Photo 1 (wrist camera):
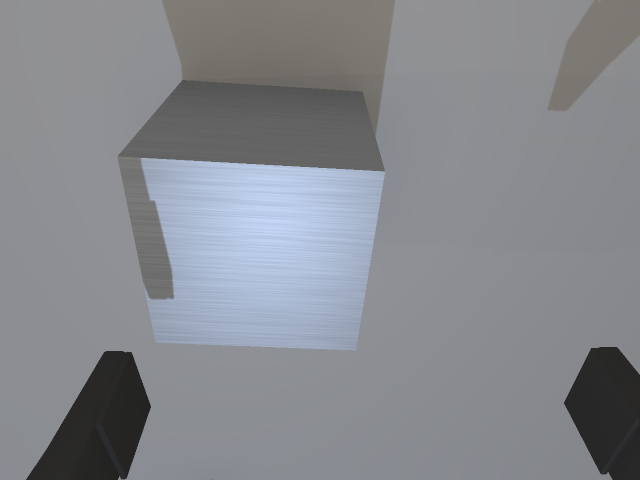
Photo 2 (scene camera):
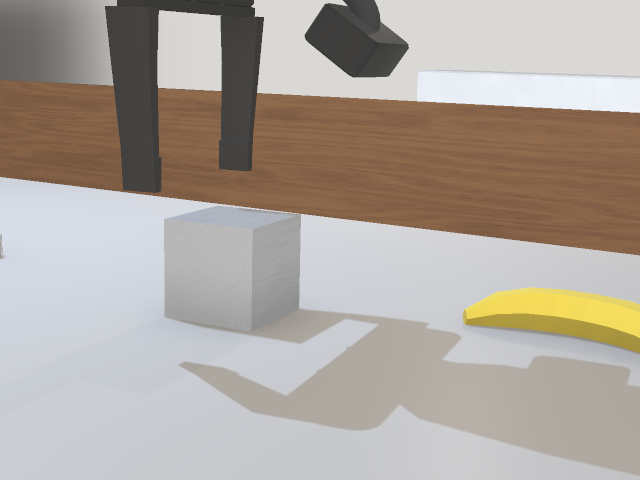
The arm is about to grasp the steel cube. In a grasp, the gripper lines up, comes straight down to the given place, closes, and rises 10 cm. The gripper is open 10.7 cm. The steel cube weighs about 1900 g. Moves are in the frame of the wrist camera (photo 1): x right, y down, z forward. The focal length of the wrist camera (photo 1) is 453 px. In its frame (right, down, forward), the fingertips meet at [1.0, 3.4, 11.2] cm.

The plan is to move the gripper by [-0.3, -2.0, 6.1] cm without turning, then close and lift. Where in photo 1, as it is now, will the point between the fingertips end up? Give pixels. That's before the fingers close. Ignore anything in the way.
[336, 276]

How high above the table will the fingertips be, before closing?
2.7 cm

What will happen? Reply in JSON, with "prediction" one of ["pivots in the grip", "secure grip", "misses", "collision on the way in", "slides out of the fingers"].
{"prediction": "collision on the way in"}

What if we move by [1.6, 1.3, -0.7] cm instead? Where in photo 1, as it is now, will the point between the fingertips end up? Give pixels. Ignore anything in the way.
[433, 442]

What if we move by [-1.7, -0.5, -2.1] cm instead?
[282, 384]
